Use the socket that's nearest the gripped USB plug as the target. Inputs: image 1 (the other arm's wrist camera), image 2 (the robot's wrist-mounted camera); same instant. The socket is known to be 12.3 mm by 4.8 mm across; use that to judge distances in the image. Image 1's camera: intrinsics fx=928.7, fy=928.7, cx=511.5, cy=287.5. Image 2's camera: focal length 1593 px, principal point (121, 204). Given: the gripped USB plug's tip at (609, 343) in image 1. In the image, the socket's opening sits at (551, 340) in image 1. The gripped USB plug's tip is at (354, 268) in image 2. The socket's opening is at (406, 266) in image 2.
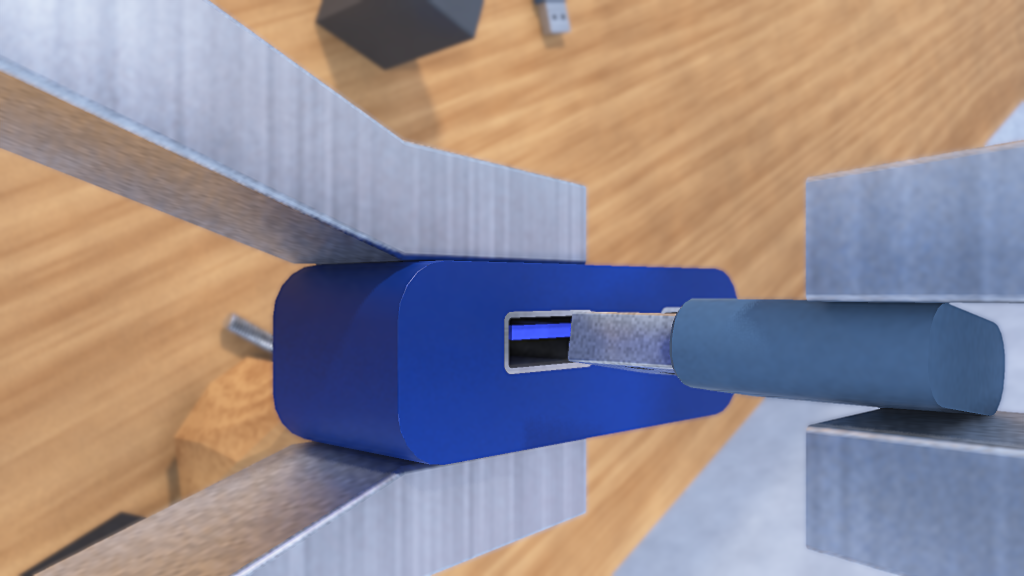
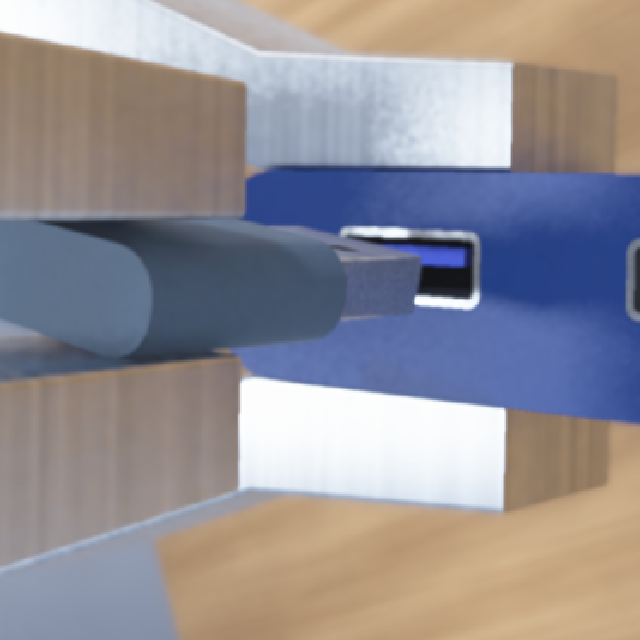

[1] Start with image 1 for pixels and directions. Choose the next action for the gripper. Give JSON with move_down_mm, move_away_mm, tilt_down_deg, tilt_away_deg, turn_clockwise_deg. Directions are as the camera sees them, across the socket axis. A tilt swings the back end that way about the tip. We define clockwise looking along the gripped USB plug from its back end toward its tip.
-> {"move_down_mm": 0.0, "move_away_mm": 0.0, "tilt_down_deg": 0, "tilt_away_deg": 0, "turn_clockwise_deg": -9}
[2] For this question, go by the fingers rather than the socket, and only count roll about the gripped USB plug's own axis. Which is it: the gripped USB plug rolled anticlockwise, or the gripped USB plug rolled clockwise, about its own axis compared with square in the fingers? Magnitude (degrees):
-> 9 deg clockwise
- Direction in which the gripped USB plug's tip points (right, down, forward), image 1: [-0.72, 0.00, 0.69]
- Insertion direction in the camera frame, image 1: [-0.72, 0.00, 0.69]
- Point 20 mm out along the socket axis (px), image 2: (250, 274)
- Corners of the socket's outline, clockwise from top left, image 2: (344, 233), (474, 239), (473, 301), (343, 291)
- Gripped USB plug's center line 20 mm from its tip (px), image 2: (182, 277)
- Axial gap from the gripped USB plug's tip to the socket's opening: 7 mm
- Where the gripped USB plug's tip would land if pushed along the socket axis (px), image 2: (406, 266)
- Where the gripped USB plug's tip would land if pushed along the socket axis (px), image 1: (551, 340)
